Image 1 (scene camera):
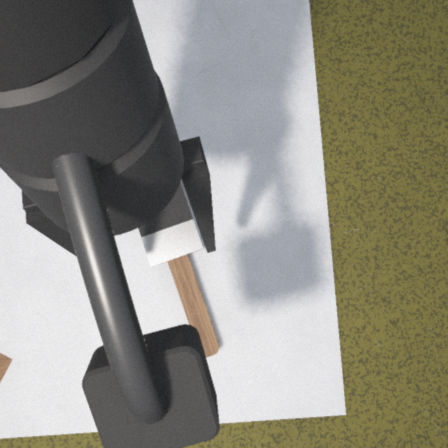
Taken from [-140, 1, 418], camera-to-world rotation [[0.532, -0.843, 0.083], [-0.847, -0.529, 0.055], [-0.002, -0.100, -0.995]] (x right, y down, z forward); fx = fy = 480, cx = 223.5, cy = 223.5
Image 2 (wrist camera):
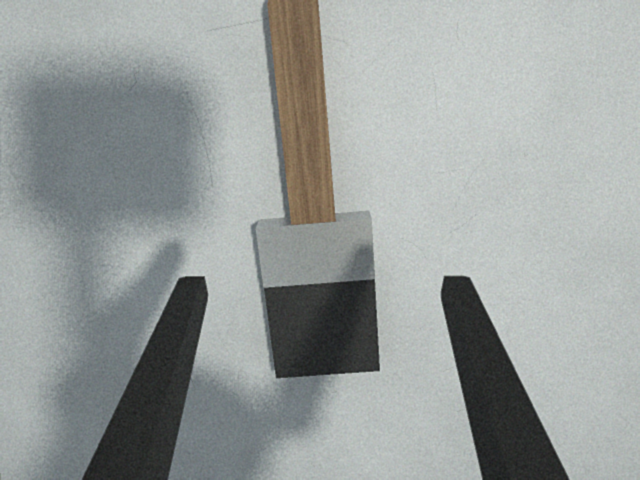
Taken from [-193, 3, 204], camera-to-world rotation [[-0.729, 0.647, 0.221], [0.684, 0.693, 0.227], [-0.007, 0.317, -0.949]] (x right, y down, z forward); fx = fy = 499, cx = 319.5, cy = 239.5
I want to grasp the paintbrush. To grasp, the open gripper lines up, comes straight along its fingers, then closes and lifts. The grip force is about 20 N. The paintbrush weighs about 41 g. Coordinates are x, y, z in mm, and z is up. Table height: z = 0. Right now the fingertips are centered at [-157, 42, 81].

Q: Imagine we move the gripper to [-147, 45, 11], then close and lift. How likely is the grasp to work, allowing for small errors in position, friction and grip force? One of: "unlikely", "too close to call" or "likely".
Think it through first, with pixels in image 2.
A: Open fingertips: [235, 234] and [389, 234]
Their height above the table: 11 mm
Way in: clear.
The fingers overlap it by 4 mm from their tips.
Width at the pads: 47 mm
Once gripped, the pads press on it about 5° from head-on.
Weight: about 41 g
Center of mass: [315, 233]
The pads can hold that.
Answer: likely
